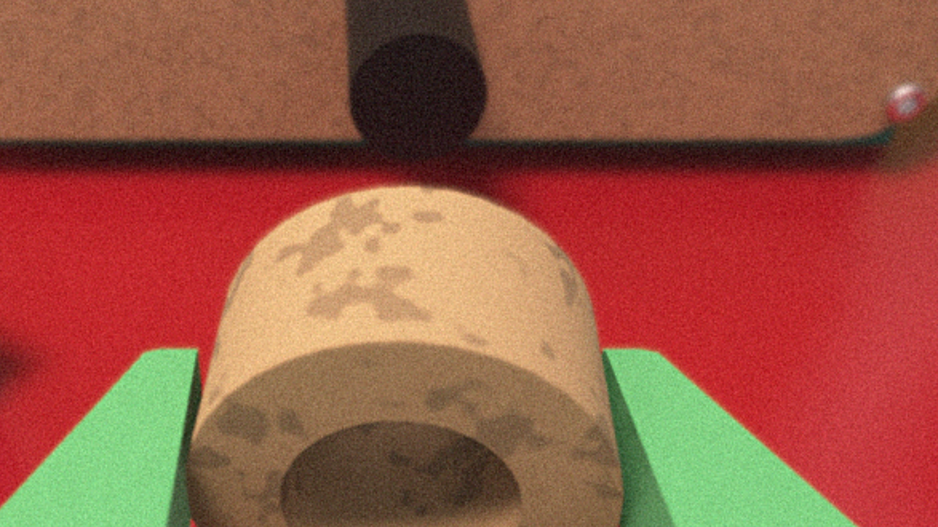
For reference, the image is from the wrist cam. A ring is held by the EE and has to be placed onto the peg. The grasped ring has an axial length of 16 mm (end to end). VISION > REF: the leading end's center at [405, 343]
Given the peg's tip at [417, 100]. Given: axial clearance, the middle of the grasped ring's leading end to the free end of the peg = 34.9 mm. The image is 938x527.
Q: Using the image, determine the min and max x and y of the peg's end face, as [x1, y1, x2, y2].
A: [349, 34, 487, 160]
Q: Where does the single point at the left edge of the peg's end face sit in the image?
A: [349, 109]
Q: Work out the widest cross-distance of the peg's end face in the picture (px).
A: 140
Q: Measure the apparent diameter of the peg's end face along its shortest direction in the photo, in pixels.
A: 125
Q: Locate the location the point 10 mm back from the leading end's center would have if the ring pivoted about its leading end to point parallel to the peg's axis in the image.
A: [414, 442]
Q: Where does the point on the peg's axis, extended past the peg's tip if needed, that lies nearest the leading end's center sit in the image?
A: [449, 332]
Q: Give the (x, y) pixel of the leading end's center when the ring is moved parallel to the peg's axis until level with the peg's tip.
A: [385, 110]
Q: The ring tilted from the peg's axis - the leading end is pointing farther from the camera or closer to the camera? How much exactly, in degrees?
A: 1° farther
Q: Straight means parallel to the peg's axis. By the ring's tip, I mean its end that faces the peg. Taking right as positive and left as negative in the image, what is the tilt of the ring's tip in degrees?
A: 5°
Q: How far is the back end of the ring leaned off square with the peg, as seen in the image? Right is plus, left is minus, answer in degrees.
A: -5°
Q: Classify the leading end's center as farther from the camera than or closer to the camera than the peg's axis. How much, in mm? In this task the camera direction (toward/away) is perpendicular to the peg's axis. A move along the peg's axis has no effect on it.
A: 0.6 mm farther
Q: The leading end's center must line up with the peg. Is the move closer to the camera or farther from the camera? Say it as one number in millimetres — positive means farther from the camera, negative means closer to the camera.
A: -0.6
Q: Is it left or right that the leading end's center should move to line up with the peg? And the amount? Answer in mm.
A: 3.3 mm right
